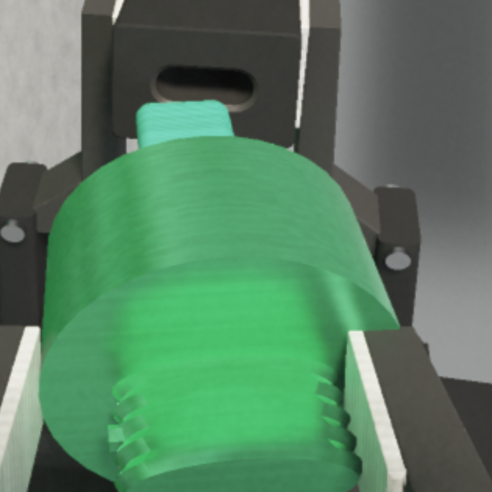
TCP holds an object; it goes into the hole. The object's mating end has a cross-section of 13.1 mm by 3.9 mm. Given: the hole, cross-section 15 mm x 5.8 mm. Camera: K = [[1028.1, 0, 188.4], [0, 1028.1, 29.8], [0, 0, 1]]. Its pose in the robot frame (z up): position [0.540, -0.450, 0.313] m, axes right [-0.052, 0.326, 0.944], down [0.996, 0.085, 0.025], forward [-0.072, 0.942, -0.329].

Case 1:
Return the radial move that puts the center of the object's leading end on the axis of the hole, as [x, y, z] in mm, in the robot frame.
[0.6, 1.0, 2.4]
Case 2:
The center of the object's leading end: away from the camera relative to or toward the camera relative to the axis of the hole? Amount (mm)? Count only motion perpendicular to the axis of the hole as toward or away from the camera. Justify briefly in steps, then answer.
Tip at [181, 113], hole at [204, 88]
Gap along the axis ≈ 10.3 mm
Pushed straight in, it lands at [187, 83]
Its miss has a component of 2.2 px toward the camera
Scale that way ≈ 5.96 px/mm
Offset = 2.2 / 5.96 = 0.4 mm
Answer: toward, 0.4 mm
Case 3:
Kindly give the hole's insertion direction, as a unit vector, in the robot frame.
[-0.44, 0.86, -0.24]
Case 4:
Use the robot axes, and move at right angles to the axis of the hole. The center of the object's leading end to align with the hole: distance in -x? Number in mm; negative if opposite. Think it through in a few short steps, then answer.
Move right ≈ 2.6 mm, along [0.12, 0.32, 0.94]
Move away from the camera ≈ 0.4 mm, along [0.89, 0.39, -0.25]
x: 2.6 × 0.12 + 0.4 × 0.89 = 0.7 mm
Answer: -0.7
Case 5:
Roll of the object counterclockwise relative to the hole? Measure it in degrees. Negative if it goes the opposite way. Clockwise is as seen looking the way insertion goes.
2
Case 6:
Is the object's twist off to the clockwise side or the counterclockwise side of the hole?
counterclockwise
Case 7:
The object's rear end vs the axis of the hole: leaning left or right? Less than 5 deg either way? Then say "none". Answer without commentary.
right
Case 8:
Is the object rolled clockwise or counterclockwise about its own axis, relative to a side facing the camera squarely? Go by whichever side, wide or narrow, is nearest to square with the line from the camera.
clockwise
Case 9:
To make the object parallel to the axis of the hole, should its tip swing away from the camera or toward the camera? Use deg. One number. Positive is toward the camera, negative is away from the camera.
-1
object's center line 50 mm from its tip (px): [222, 360]
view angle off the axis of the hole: 26 deg
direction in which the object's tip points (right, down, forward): [-0.09, -0.41, 0.91]
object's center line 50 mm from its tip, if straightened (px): [137, 344]
